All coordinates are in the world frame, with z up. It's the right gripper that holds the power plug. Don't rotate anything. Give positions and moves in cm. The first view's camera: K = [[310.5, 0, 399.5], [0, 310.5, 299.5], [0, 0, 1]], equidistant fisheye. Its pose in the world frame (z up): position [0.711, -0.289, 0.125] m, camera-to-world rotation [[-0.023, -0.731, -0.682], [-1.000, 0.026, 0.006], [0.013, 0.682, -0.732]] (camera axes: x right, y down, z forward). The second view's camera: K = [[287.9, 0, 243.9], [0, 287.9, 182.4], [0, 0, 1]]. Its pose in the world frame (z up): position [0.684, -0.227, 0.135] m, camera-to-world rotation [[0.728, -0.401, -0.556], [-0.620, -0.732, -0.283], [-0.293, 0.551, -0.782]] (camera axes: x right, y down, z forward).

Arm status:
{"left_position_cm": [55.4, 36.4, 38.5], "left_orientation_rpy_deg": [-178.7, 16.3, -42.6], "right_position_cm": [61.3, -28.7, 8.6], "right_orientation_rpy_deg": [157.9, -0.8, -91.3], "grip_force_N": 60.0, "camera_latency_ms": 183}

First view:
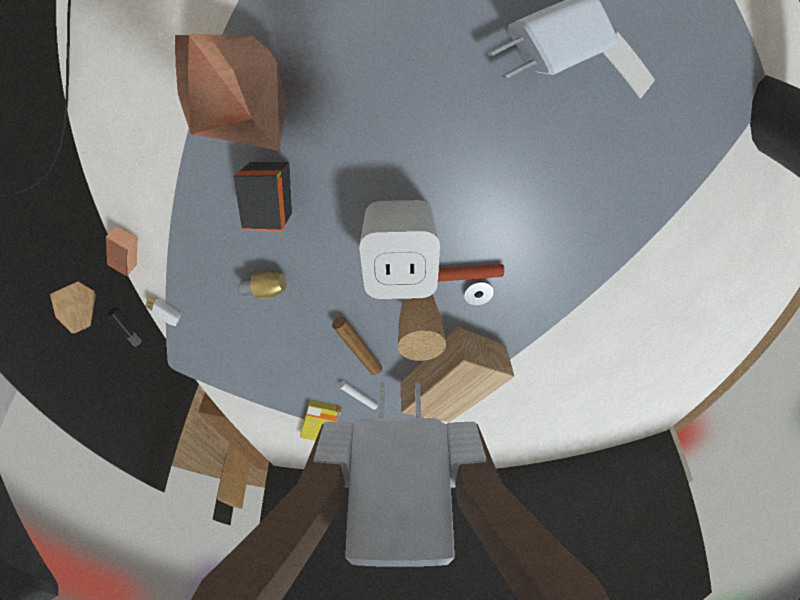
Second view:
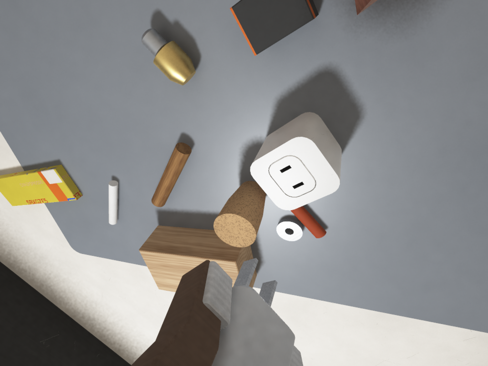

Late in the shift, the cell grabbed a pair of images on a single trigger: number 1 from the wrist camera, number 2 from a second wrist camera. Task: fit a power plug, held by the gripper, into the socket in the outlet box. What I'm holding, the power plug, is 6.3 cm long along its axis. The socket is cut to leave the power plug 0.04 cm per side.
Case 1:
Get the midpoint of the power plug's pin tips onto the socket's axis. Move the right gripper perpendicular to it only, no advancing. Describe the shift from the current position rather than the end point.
[0.0, -0.1, 0.0]
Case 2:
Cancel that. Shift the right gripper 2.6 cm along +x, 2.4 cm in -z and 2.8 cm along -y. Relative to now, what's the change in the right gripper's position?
[2.6, -2.8, -2.4]
